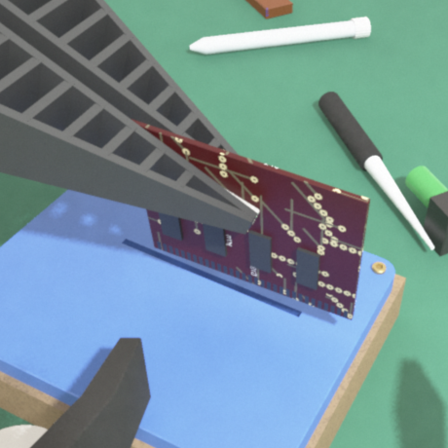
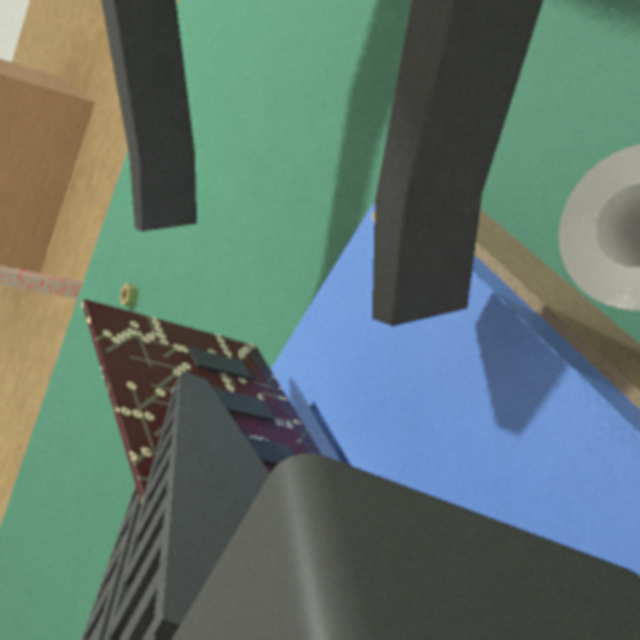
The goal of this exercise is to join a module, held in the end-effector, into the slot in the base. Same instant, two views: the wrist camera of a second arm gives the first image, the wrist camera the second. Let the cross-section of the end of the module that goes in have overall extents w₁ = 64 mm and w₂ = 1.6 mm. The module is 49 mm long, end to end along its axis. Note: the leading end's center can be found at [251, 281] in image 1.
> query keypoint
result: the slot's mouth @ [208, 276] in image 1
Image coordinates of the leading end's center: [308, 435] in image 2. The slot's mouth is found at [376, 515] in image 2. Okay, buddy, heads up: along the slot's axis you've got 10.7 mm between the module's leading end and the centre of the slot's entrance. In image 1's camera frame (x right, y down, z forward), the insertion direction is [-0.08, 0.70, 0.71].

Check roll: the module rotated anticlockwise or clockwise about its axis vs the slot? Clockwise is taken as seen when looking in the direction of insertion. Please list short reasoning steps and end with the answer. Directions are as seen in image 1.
Across its leading end, its midline runs from [159, 247] to [348, 317]
Matched to the slot, that would run from [162, 242] to [346, 322]
So it's rolled about 4° anticlockwise
So: anticlockwise
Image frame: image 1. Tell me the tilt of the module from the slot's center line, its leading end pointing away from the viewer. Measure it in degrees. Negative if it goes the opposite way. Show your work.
Leading end at [251, 281]
30 mm back along its center line: [247, 213]
If it were straight, that would be at [248, 207]
The difference has a component of 5.7 px toward the viewer
At about 2.62 px/mm, that's 5.7 / 2.62 = 2.2 mm
Its back end leans asin(2.2 / 30) = 4° that way, so its leading end points away from the viewer
So: 4
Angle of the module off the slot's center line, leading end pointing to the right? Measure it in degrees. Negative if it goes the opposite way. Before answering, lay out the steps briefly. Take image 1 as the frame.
Leading end at [251, 281]
30 mm back along its center line: [247, 213]
If it were straight, that would be at [248, 207]
The difference has a component of 1.5 px to the left
At about 3.85 px/mm, that's 1.5 / 3.85 = 0.4 mm
Its back end leans asin(0.4 / 30) = 1° that way, so its leading end points to the right
So: 1
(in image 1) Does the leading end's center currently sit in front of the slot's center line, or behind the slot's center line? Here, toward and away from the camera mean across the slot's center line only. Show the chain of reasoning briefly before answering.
Image 1: leading end at [251, 281], slot at [208, 276]
Image 2: leading end at [308, 435], slot at [376, 515]
Let g be the gap along the axis, d the offset away from image 1's camera, and s the offset to the right in image 1
s ≈ 12.6 mm
In image 1 it looks -2.8 mm out along the axis: 0.66 g + 0.75 d - 0.03 s = -2.8
In image 2 it looks -15.5 mm across the axis (down is positive): 0.97 d - 0.26 s = -15.5
Solving: g = 10.7 mm, d = -12.6 mm
So: in front
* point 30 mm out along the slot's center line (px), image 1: [201, 206]
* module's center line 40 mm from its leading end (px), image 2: [151, 401]
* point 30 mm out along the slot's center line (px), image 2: [257, 506]
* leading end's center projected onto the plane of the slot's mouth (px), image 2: [345, 440]
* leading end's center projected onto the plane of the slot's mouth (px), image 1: [252, 304]
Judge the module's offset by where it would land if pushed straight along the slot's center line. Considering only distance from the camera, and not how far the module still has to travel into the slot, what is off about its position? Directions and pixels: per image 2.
It is too far from the camera
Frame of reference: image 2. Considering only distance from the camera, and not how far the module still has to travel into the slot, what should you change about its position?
Move it closer to the camera
